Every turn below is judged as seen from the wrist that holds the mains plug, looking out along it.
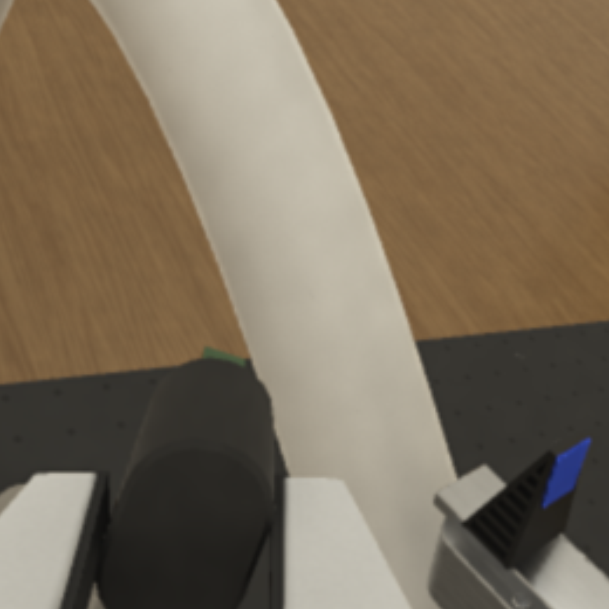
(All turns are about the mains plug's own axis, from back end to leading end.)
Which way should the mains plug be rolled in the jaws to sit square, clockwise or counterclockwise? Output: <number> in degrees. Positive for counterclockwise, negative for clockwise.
18
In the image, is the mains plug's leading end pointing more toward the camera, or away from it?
Away
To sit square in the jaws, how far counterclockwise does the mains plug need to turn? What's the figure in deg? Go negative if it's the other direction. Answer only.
18
